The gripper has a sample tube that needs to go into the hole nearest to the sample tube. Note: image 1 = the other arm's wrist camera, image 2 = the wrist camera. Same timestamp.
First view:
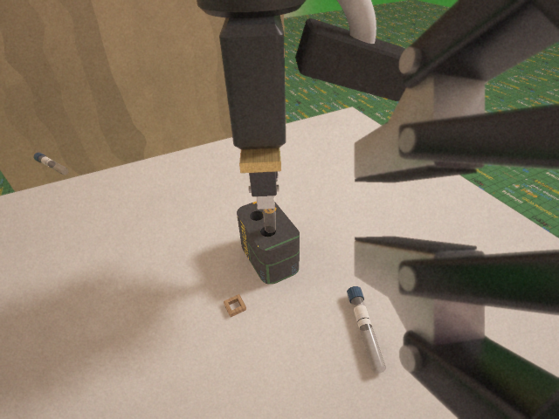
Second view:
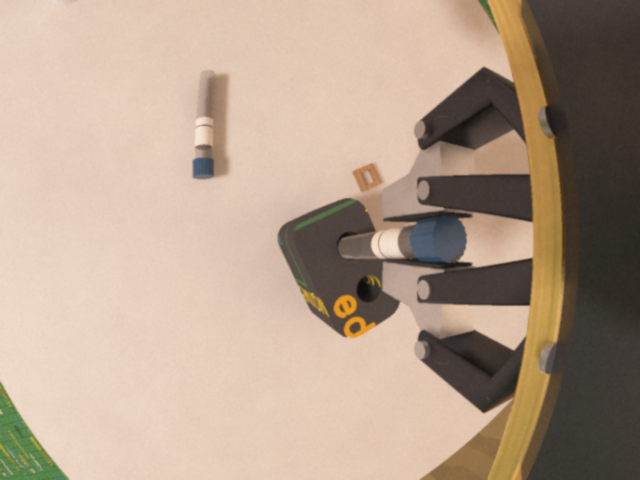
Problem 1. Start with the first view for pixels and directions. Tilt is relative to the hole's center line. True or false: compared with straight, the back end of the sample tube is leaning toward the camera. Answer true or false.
true
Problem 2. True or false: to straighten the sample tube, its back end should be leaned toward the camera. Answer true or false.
false
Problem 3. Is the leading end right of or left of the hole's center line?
Right
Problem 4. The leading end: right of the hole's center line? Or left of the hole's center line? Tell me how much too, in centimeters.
0.2 cm right
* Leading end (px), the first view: (270, 229)
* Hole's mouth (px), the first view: (268, 231)
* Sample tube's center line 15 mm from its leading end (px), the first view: (269, 216)
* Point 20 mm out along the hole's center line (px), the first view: (266, 213)
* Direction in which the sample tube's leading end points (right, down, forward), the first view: [0.03, 0.73, 0.69]
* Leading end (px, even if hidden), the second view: (347, 247)
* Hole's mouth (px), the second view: (350, 245)
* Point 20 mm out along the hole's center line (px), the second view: (371, 246)
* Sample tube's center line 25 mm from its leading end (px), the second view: (374, 245)
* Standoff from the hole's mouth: 0.1 cm
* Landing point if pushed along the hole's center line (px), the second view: (346, 247)
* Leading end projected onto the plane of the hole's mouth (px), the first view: (270, 230)
